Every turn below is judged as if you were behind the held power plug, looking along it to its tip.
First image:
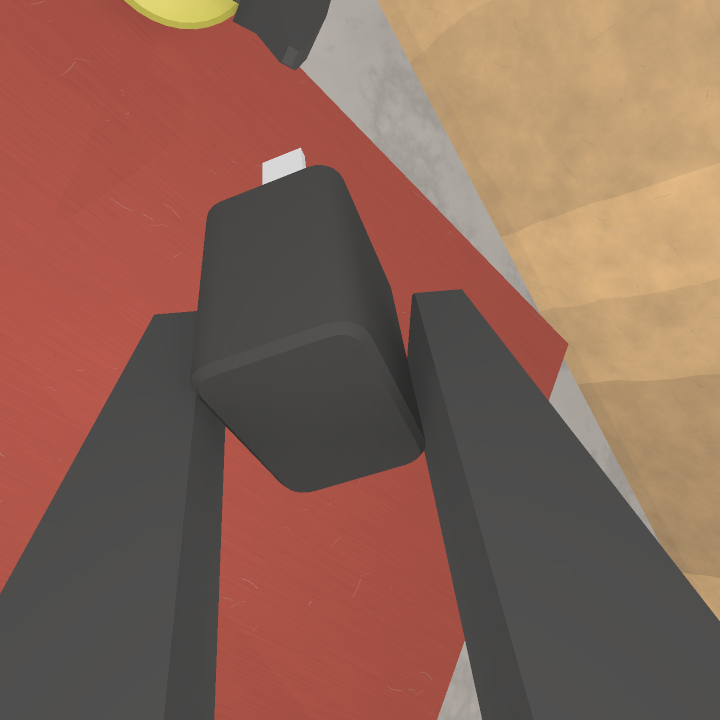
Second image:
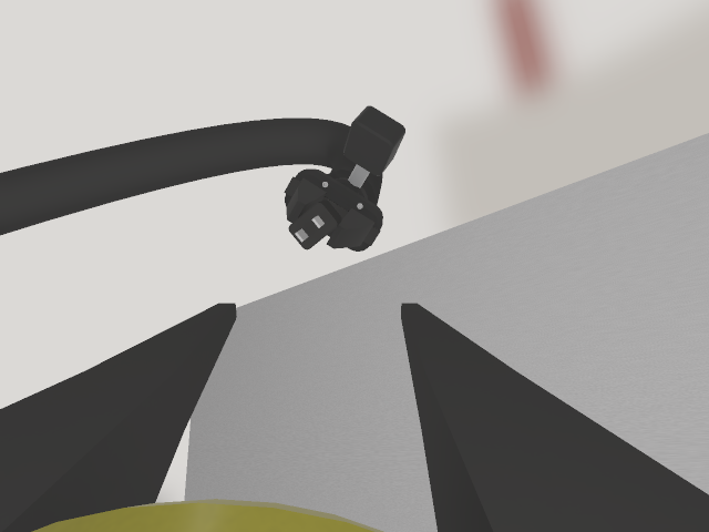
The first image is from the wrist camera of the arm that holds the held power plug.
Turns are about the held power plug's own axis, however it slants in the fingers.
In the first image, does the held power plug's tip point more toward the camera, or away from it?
away
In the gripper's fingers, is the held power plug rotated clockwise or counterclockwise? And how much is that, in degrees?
counterclockwise, 20°
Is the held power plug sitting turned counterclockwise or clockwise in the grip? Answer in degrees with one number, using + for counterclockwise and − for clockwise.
20
